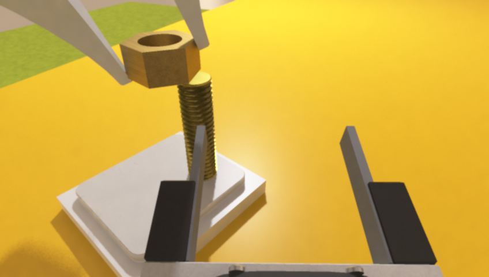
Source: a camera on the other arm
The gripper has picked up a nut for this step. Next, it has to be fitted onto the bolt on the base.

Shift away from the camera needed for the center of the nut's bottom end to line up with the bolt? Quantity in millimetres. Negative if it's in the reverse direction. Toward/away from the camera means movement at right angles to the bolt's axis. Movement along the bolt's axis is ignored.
8
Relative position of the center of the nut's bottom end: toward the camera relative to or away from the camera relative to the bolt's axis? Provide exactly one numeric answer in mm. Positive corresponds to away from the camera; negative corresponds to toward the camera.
-8
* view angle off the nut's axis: 68 deg
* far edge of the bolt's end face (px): (192, 71)
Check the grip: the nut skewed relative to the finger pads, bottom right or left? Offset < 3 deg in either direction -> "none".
left
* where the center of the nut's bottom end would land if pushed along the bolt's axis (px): (167, 86)
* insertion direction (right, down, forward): [0.00, 0.82, 0.57]
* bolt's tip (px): (194, 77)
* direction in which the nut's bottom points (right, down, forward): [0.00, 0.82, 0.57]
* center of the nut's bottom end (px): (165, 73)
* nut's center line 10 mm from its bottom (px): (162, 54)
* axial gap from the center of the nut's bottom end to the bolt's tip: 7 mm
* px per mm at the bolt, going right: 1.8
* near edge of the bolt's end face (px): (195, 84)
